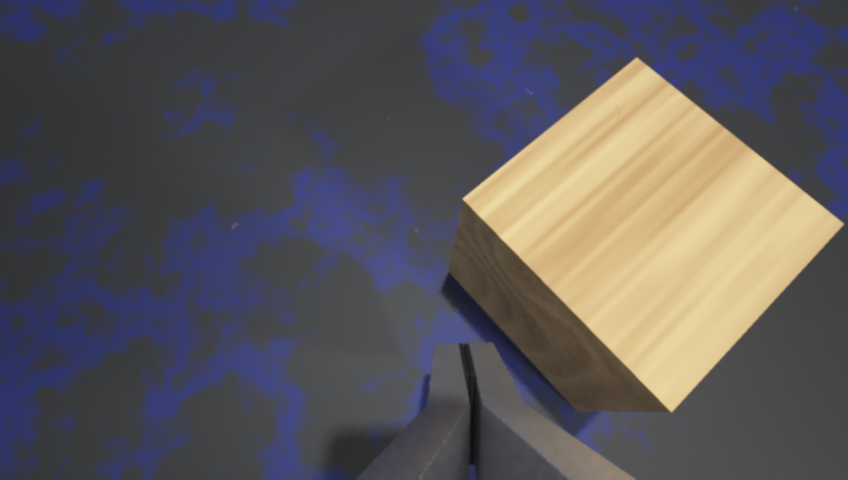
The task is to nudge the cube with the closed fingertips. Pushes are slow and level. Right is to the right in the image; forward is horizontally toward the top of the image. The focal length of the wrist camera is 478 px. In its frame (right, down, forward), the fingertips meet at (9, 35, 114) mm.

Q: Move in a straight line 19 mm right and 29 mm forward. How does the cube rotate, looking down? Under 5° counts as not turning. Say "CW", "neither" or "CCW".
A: CW

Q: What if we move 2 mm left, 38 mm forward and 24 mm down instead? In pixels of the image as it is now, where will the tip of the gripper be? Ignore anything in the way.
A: (448, 260)
